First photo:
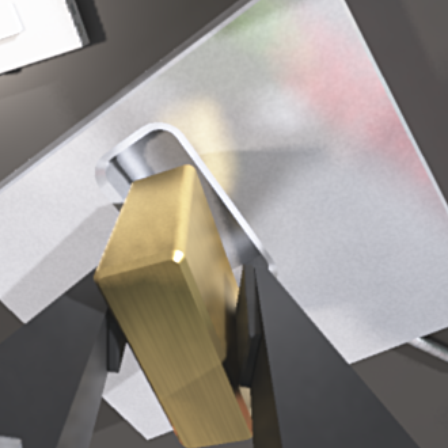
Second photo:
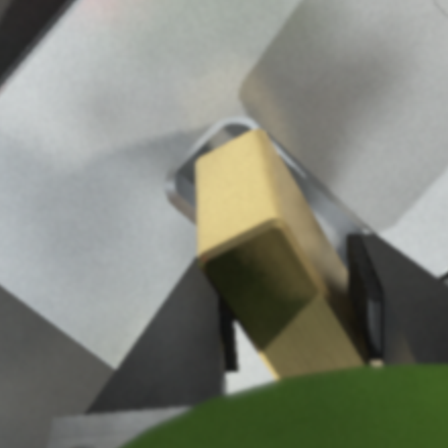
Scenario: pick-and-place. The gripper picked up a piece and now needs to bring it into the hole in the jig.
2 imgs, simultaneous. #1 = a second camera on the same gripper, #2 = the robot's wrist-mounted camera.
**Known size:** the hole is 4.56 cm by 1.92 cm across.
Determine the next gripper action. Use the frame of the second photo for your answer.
Roll the piece 16° counterclockwise, as seen from its rear end. Move the piece 3.2 mm to the far side. Then push it straight in.
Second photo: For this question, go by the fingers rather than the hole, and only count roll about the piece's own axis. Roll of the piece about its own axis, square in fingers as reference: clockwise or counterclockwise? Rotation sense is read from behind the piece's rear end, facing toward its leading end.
Counterclockwise
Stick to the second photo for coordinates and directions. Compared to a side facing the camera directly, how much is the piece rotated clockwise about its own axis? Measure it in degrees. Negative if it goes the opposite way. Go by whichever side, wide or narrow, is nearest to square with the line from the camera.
-17
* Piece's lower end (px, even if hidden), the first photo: [192, 251]
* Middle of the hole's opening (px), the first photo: [189, 226]
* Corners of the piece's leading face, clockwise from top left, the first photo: [134, 183], [190, 166], [243, 311], [194, 322]
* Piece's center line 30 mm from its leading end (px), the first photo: [183, 346]
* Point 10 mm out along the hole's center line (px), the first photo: [185, 250]
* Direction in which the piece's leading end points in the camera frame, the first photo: [0.09, -0.49, 0.87]
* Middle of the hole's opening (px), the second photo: [283, 226]
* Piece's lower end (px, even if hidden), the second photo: [278, 228]
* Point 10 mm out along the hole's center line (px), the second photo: [290, 252]
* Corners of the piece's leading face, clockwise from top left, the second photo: [198, 162], [259, 129], [352, 289], [295, 315]
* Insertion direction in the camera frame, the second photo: [0.01, -0.46, 0.89]
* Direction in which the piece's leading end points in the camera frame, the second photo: [0.03, -0.48, 0.88]
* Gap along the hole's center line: 5.9 mm
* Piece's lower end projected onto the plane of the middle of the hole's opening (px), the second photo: [274, 214]
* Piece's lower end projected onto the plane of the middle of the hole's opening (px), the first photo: [194, 238]
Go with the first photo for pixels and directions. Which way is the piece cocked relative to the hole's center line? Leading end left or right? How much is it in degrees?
Left, 1°
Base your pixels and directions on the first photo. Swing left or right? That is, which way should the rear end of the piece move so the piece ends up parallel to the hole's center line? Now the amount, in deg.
Left, 1°
